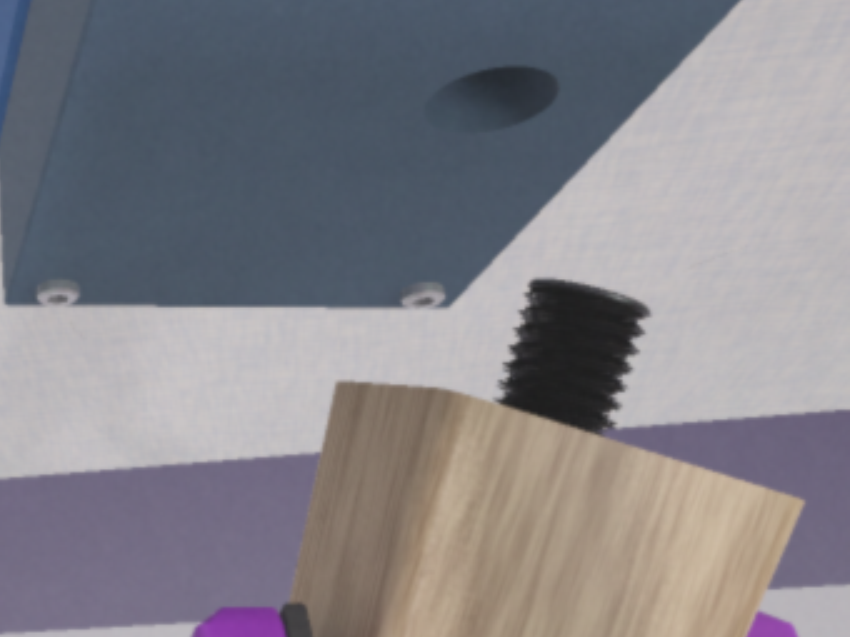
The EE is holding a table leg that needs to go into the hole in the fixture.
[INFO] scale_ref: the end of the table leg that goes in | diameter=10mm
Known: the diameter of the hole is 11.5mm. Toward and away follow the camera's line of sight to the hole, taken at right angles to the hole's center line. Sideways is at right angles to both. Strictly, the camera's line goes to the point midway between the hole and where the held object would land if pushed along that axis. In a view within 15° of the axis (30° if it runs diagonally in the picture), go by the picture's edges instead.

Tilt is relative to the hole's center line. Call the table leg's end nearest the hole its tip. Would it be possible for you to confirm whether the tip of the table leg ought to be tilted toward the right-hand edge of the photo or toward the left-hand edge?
It ought to be tilted toward the left-hand edge.
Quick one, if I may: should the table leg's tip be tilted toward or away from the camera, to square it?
Away
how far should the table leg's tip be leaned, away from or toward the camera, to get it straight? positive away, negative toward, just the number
+12°
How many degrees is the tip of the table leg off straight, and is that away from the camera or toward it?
12°, toward the camera
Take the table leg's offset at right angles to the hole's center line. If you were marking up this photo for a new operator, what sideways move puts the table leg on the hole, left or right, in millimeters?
Left, 4.6 mm
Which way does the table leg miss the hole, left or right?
right
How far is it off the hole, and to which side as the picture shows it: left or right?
4.6 mm to the right
